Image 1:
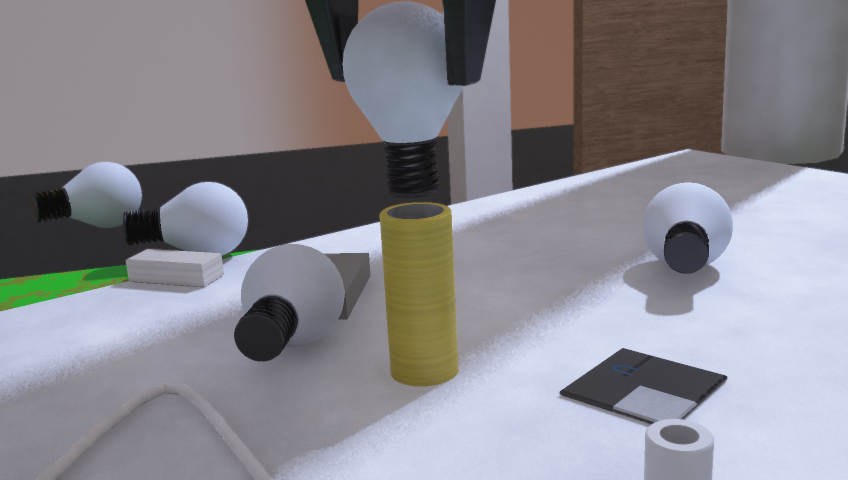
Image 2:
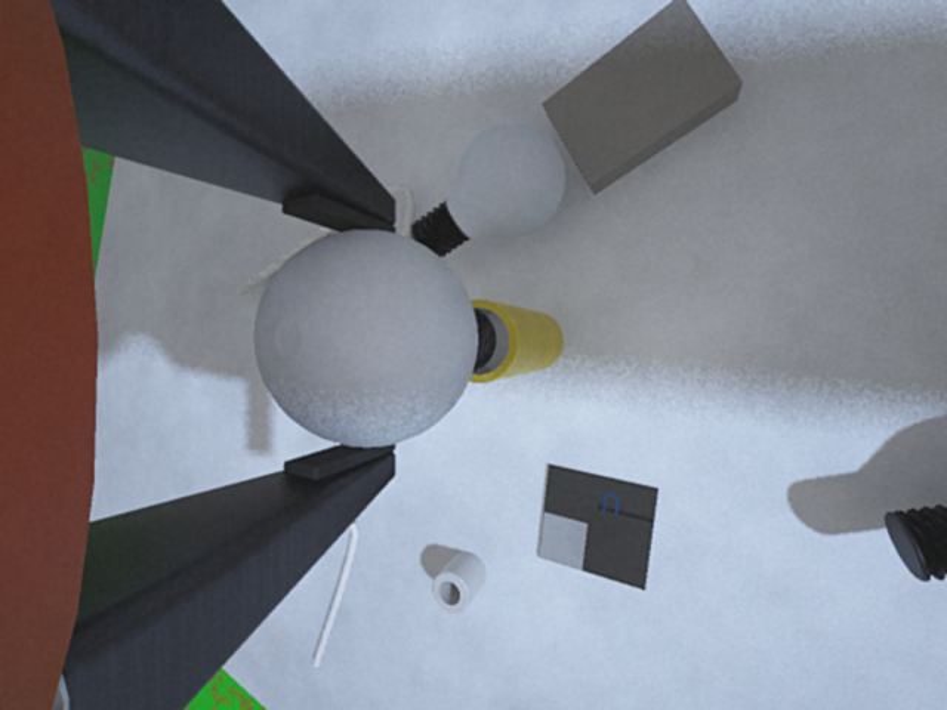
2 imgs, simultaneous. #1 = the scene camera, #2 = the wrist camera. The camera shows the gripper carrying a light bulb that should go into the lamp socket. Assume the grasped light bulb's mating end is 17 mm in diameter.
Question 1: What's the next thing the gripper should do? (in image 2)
It's lined up and straight, so slide it straight in.
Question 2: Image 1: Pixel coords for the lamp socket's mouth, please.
(415, 211)
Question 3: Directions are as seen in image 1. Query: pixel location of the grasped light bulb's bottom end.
(413, 191)
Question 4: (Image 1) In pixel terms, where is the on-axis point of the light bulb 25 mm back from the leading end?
(407, 110)
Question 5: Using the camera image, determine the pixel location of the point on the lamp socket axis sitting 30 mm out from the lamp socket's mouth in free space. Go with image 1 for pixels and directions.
(410, 115)
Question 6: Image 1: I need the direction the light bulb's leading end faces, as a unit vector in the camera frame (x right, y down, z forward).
[0.06, 0.95, 0.31]
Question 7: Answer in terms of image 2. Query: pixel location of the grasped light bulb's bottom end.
(467, 340)
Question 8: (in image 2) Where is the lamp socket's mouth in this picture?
(477, 341)
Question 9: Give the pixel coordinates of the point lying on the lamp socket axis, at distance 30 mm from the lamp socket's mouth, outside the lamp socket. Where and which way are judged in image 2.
(419, 341)
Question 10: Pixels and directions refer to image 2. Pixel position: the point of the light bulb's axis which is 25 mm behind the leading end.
(414, 339)
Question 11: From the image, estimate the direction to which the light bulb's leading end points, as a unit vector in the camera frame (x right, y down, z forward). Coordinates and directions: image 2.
[0.42, -0.03, 0.91]
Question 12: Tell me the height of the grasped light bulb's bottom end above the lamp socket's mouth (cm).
0.6
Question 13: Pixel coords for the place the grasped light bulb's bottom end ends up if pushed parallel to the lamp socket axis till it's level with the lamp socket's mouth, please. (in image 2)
(477, 340)
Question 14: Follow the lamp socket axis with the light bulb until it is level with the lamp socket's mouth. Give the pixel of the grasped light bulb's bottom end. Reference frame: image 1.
(414, 211)
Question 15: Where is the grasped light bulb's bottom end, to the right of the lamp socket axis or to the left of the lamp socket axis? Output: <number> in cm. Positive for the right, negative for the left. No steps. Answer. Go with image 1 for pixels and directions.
0.0
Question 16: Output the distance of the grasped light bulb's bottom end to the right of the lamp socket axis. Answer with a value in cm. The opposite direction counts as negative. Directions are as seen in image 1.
0.0
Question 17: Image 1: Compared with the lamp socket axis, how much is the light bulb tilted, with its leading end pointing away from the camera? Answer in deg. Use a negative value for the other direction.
1
